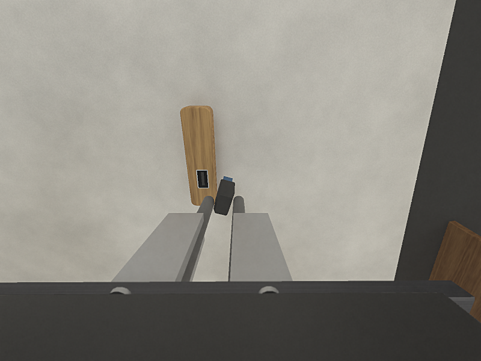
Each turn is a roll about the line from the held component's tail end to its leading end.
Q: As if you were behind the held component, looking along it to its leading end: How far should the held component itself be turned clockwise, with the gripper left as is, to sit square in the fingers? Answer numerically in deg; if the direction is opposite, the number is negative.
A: -16
